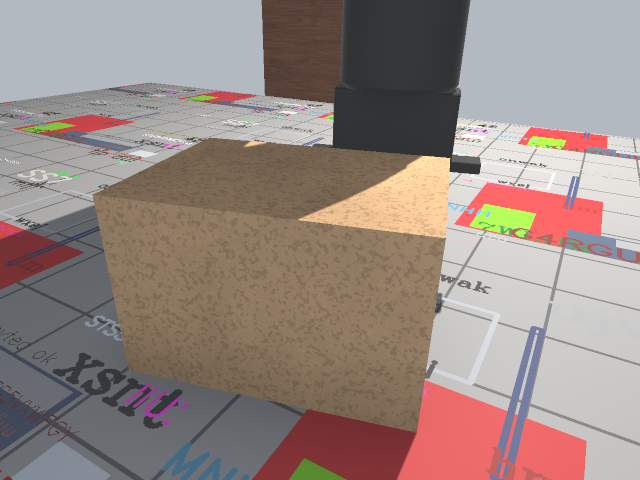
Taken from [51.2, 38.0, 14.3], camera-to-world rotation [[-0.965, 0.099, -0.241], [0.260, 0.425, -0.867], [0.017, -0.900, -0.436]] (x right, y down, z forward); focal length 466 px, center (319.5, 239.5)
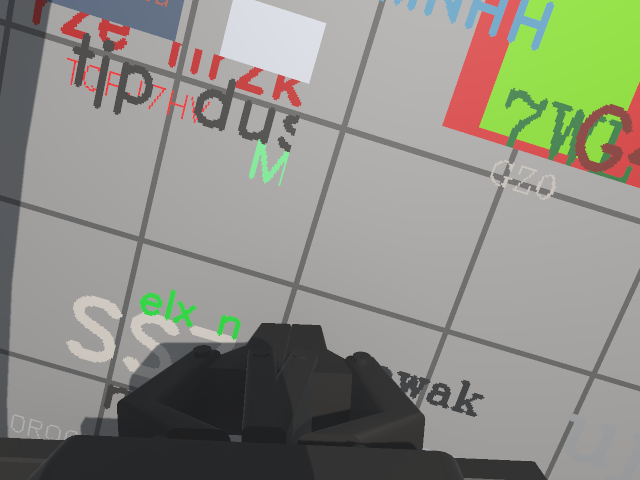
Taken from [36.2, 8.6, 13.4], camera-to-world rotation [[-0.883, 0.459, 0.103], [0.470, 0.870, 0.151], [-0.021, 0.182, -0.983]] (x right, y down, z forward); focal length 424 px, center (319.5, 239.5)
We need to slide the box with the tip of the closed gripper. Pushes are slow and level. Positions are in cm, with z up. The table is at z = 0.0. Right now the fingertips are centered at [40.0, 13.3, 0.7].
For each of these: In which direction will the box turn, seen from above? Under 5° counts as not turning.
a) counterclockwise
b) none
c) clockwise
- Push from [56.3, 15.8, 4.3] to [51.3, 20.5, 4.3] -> a
